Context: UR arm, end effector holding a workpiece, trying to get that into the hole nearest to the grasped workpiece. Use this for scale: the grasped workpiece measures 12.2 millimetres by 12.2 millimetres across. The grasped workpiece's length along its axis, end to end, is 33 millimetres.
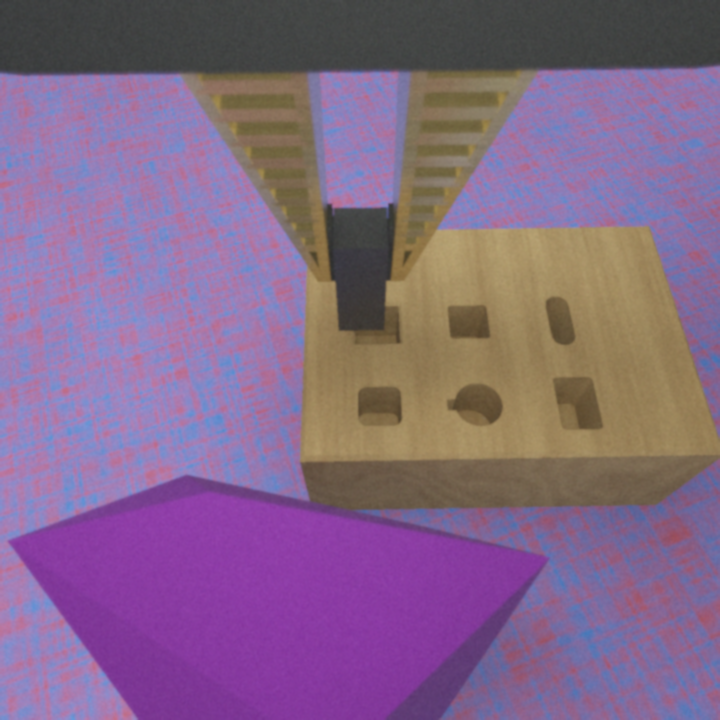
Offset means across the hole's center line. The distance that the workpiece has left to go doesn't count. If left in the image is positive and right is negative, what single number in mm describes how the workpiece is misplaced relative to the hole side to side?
+4.4 mm
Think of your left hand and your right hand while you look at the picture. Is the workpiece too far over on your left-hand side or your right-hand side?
It's too far over on the left-hand side.
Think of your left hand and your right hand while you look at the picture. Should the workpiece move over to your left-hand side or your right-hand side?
It should move over to the right-hand side.
